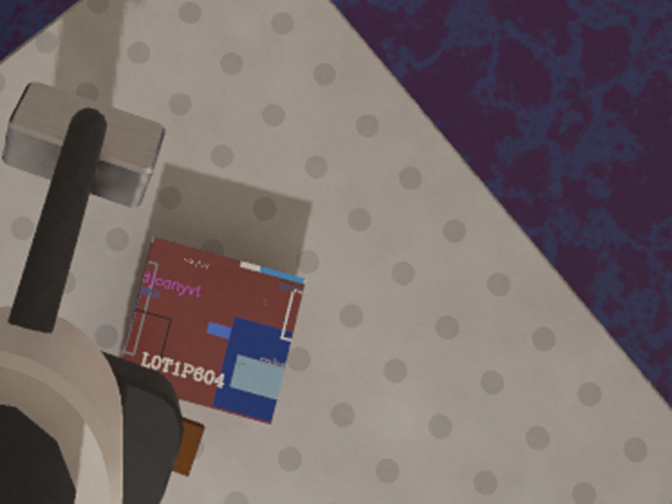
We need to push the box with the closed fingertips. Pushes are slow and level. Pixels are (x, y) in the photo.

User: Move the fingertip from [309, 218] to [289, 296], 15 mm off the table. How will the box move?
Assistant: It slides, and turns clockwise by about 10° (seen from above).
